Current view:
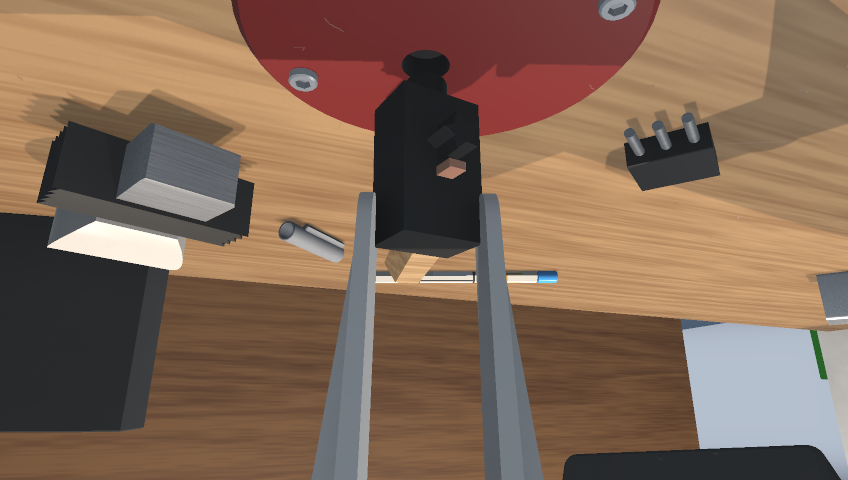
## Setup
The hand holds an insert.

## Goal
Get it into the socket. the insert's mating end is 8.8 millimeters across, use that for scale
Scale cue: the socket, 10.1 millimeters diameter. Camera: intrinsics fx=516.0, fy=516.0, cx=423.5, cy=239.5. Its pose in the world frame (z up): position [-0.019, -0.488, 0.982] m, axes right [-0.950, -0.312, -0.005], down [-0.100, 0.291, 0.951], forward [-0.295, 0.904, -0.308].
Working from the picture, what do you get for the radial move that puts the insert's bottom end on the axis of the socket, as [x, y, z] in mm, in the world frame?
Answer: [0.7, -2.0, 0.0]

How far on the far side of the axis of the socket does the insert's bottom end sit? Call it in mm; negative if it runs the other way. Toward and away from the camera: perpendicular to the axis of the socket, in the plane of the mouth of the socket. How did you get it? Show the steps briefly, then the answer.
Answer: Leading end at x=425, y=84, socket at x=425, y=65
Gap along the axis ≈ 3.0 mm
Pushed straight in, it lands at x=425, y=71
Its miss has a component of 6.2 px to the far side
Scale that way ≈ 2.97 px/mm
Offset = 6.2 / 2.97 = 2.1 mm
Final answer: +2.1

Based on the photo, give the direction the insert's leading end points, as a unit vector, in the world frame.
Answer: [0.02, -0.02, -1.00]

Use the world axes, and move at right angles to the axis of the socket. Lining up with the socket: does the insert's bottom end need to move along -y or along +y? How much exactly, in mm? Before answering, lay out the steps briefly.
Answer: Move right ≈ 0.0 mm, along [-0.95, -0.31, 0.00]
Move to the far side ≈ -2.1 mm, along [-0.31, 0.95, 0.00]
y: 0.0 × -0.31 + -2.1 × 0.95 = -2.0 mm
Final answer: 2.0 mm -y

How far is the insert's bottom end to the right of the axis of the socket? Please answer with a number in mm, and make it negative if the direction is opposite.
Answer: 0.0

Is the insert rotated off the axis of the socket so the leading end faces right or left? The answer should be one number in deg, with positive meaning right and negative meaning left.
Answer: -1

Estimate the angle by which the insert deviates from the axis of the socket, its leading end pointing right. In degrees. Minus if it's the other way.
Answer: -1

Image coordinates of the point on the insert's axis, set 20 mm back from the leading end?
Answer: x=426, y=171

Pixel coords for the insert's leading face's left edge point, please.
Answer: x=405, y=84

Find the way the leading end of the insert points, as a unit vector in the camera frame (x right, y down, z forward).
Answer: [-0.01, -0.96, 0.29]
